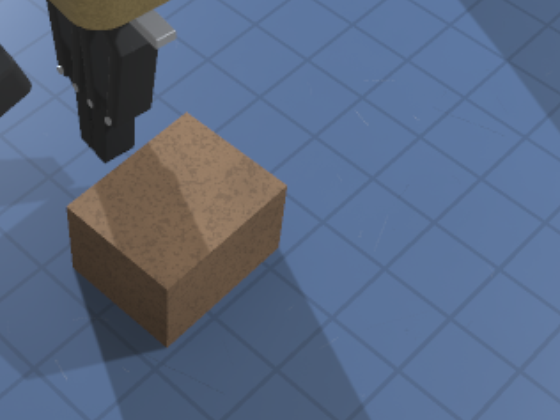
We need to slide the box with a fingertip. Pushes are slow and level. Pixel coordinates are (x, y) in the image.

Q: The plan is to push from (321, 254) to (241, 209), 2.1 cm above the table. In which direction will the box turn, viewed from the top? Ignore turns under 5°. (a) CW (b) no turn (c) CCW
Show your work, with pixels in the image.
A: In the image, it goes mostly left.
The center of mass is at (176, 227). Projected to the push's height, it's at (176, 235).
The push's line passes above the center of mass.
Pushing left, above the center of mass, turns it counterclockwise.
Answer: c
